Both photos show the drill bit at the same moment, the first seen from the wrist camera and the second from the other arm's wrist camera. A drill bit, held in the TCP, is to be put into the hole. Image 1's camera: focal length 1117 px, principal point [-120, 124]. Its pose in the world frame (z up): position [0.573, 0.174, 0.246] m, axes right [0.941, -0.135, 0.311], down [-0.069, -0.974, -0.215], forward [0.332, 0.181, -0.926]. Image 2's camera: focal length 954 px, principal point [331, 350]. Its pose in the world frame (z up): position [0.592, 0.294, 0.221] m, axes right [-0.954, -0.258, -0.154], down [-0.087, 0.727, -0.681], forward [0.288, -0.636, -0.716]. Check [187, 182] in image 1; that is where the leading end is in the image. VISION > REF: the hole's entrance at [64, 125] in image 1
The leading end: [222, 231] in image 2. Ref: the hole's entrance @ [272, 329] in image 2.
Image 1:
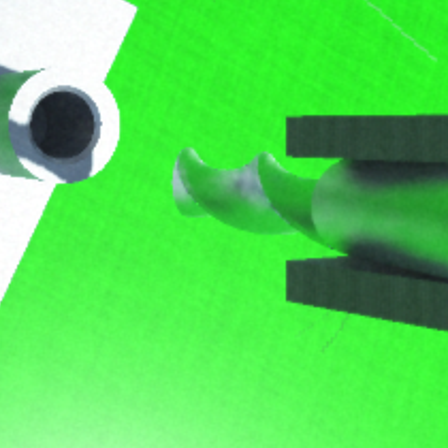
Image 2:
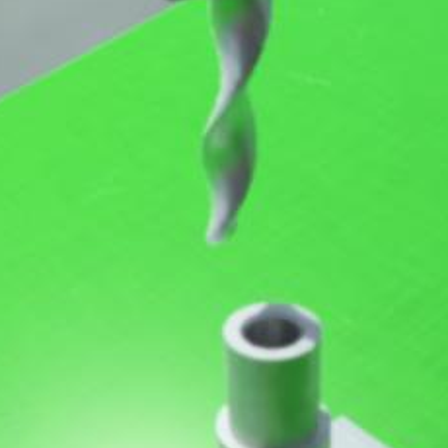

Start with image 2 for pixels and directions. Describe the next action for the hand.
Tilt the drill bit's rear end 6 degrees left and 3 degrees away from the camera, pivoting on its leading end. Shift the drill bit 7.5 mm right and 11.4 mm toward the camera. Then push it straight in.
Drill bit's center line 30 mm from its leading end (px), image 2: [237, 51]
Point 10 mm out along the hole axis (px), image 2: [272, 276]
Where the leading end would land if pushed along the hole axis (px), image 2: [225, 291]
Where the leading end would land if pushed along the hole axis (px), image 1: [146, 177]
